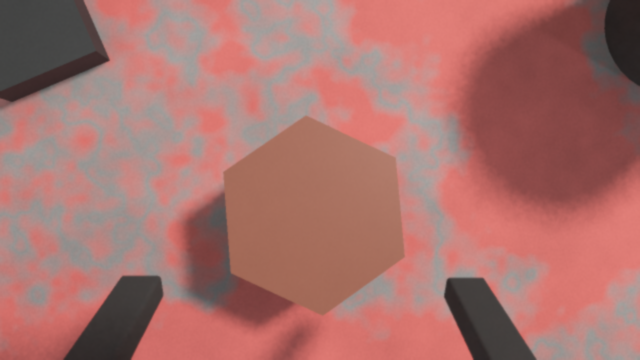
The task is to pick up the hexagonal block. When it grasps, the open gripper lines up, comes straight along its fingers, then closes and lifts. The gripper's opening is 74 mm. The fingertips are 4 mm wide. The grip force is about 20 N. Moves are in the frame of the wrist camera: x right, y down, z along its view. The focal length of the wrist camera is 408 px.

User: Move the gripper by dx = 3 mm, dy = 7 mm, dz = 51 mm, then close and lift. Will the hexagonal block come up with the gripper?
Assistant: No
